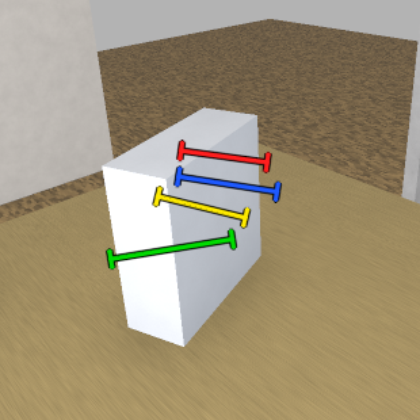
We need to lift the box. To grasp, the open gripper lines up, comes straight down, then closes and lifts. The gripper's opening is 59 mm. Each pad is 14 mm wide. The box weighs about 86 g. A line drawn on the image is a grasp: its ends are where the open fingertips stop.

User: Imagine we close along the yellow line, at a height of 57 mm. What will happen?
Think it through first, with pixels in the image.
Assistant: Open fingertips: (157, 196) and (245, 217)
Way in: clear.
The fingers overlap it by 42 mm from their tips.
Width at the pads: 37 mm
Once gripped, the pads press on it head-on.
Weight: about 86 g
Center of mass: (194, 218), 2 mm horizontally from the middle of where it's gripped
The pads can hold that.
Answer: It's held firmly, and lifts cleanly.
